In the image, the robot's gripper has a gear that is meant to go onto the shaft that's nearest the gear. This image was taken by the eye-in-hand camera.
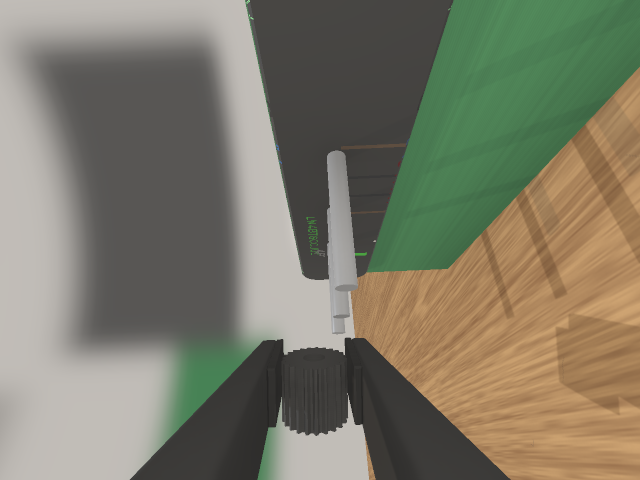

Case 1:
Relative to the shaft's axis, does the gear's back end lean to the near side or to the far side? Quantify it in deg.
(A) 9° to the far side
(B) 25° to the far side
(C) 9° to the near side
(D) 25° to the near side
B

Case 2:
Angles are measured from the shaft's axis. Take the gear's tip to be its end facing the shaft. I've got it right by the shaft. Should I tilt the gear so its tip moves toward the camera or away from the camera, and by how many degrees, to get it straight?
Tip away from the camera, 25°

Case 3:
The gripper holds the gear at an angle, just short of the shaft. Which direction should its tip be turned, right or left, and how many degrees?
Left, 2 degrees
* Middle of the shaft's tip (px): (341, 316)
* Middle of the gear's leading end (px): (314, 357)
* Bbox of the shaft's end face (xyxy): [333, 314, 349, 318]
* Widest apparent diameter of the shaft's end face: 17 px
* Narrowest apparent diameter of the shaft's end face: 4 px
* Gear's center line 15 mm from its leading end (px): (314, 402)
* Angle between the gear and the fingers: 88°
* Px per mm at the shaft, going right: 2.8
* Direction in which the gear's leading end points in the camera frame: [-0.02, -1.00, 0.03]
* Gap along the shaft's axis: 13.7 mm
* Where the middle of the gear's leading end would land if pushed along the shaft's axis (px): (312, 316)
